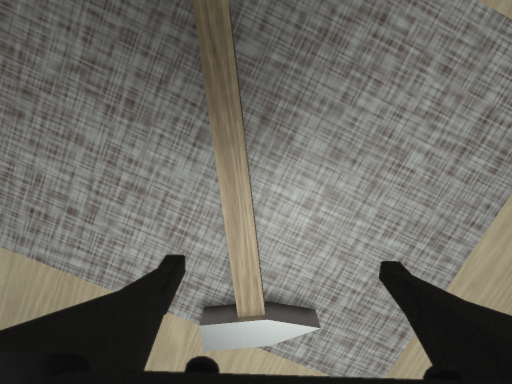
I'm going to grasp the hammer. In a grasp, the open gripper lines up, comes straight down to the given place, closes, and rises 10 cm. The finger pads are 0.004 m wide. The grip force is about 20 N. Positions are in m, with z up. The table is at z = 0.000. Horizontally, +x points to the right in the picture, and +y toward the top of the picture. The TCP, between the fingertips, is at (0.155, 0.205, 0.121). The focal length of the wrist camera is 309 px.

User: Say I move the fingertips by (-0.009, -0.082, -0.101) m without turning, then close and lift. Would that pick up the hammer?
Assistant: No
